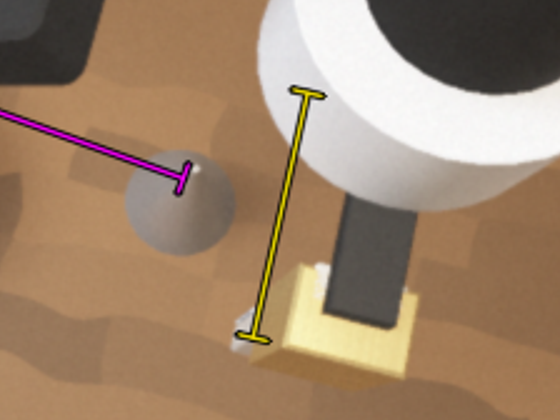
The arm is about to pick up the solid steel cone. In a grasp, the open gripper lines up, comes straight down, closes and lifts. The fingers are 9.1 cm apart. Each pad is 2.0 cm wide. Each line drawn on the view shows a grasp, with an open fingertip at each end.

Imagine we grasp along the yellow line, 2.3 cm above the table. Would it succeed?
No
